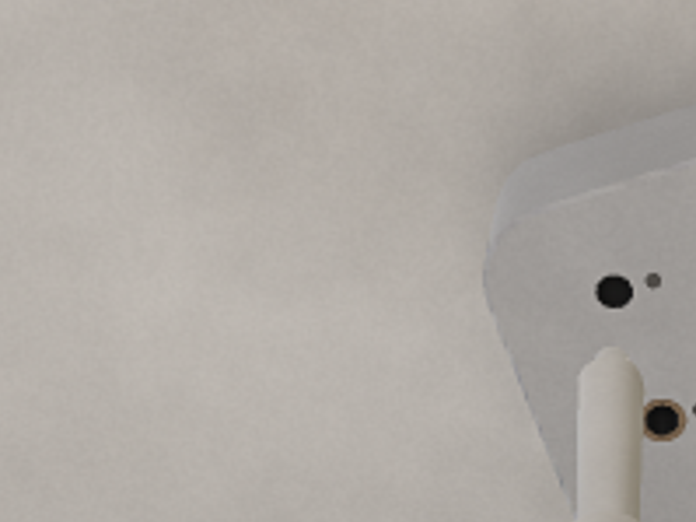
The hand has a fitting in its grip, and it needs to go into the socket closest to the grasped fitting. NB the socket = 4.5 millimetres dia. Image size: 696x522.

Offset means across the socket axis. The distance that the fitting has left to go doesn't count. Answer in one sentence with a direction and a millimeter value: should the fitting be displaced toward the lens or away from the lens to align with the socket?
It should be displaced 3.2 mm away from the lens.
